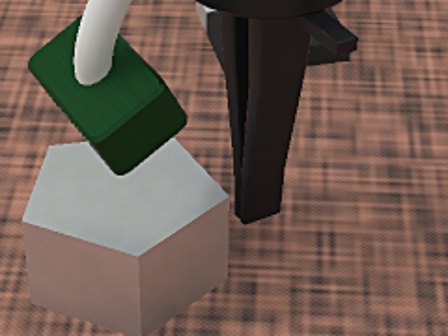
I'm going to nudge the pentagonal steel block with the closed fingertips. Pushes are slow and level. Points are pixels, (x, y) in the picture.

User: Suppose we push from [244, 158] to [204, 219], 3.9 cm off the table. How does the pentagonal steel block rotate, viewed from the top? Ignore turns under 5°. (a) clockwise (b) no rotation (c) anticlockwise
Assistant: a
